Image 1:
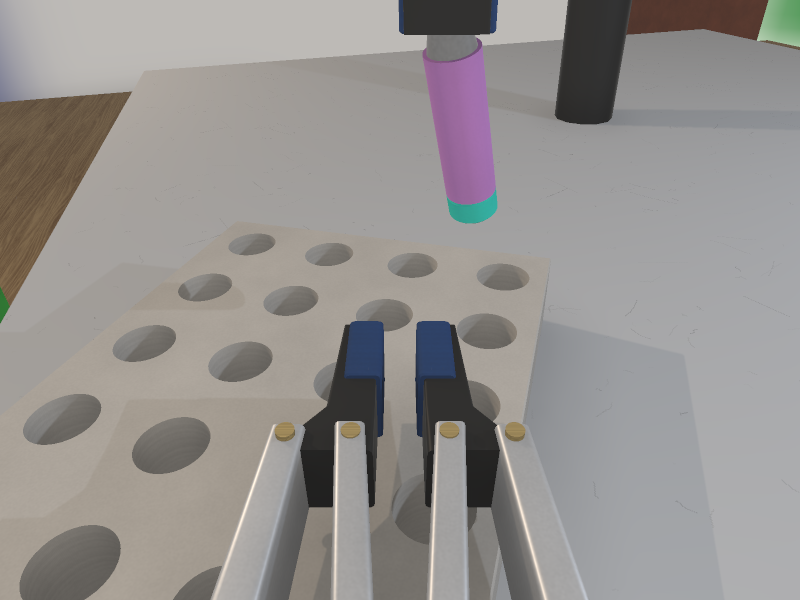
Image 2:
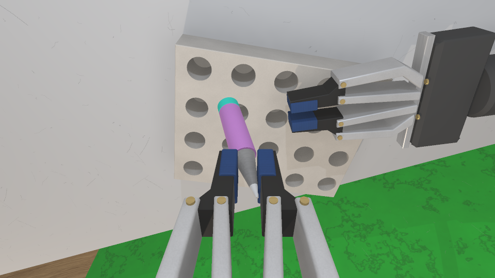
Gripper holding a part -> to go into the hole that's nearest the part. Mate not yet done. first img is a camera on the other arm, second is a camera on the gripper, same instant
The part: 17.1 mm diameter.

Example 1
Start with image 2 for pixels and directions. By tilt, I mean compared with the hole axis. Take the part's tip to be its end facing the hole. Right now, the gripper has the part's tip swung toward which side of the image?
Left
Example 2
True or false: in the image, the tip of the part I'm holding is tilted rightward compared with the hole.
False
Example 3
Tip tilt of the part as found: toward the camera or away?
As found, the tip is tilted 7° toward the camera.
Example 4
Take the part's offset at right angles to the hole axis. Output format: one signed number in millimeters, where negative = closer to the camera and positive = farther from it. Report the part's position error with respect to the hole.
8.4
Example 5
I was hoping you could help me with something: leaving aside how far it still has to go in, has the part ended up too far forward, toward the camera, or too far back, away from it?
back
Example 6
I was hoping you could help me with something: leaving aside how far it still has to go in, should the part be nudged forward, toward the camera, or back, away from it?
forward
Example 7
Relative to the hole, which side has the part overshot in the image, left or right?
Left
